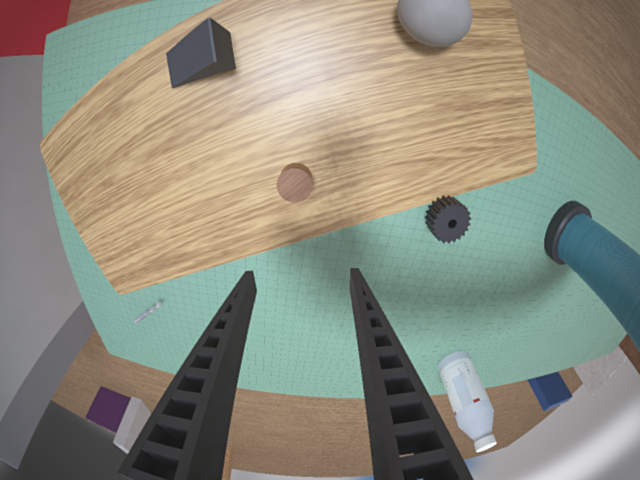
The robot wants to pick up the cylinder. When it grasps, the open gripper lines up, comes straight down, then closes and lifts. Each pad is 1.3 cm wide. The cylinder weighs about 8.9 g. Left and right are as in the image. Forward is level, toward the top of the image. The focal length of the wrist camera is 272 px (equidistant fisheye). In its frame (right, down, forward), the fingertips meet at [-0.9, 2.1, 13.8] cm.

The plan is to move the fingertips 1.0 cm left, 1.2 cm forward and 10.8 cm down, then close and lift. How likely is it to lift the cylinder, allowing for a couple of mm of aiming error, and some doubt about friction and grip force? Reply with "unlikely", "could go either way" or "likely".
likely
